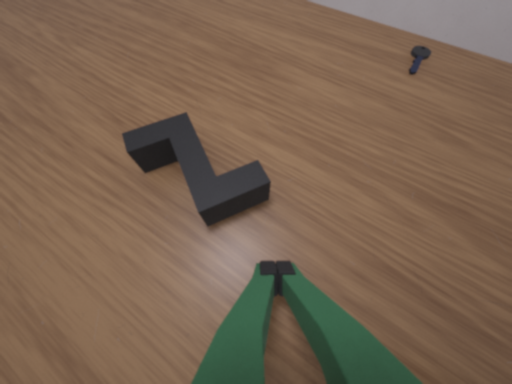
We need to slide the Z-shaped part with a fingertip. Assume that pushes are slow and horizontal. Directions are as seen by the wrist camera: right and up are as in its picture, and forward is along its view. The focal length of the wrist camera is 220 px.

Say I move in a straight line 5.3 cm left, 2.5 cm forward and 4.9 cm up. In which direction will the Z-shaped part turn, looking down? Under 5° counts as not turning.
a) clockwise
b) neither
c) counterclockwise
a

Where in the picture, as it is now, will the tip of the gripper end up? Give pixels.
(192, 184)
